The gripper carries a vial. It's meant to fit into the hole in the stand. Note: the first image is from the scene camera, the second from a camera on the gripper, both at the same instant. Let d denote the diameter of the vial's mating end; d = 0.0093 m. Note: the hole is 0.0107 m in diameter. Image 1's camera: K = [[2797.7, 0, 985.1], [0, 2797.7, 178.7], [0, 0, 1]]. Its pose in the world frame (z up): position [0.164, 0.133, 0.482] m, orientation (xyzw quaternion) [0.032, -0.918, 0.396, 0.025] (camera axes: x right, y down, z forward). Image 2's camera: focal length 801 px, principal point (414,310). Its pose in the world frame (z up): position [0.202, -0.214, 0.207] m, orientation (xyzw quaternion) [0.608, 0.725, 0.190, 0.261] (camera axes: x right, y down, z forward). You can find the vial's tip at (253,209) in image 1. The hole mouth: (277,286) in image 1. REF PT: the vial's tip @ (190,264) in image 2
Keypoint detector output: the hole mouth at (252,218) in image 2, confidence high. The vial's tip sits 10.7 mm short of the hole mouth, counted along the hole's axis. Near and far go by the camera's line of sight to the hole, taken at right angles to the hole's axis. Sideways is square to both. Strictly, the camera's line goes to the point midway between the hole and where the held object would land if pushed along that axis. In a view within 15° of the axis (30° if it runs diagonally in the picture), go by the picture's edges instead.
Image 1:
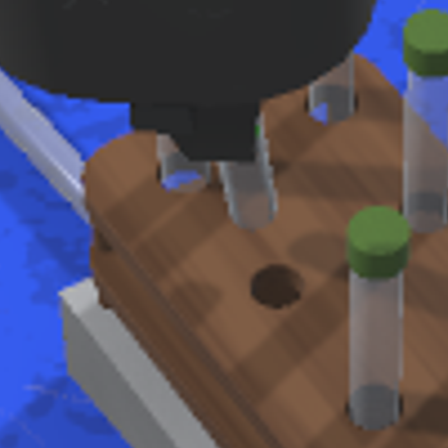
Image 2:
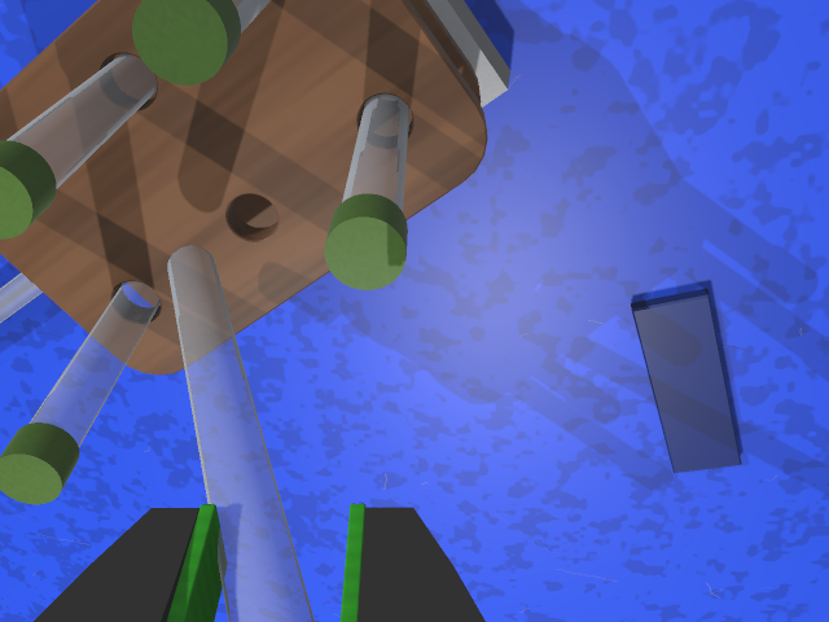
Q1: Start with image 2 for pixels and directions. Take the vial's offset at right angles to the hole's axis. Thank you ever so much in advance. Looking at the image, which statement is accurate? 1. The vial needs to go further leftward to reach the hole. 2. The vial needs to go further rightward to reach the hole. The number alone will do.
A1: 2
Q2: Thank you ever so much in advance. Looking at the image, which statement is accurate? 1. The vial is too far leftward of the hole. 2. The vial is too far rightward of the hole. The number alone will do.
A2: 1
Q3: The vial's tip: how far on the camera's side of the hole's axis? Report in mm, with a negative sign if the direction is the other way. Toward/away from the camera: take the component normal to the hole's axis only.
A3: -10.2
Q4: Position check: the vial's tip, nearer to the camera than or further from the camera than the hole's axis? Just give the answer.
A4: further
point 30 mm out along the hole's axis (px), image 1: (275,194)
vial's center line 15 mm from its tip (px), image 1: (248,185)
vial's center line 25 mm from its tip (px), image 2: (205,328)
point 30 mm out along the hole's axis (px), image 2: (220,288)
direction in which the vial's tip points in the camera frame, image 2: [-0.33, -0.50, 0.80]
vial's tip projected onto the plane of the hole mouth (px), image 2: (203,240)
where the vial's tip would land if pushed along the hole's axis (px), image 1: (254,241)
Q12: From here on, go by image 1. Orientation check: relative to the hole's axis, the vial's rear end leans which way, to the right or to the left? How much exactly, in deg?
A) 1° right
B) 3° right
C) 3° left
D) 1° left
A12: C
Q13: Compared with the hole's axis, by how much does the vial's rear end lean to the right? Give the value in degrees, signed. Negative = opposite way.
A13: -3
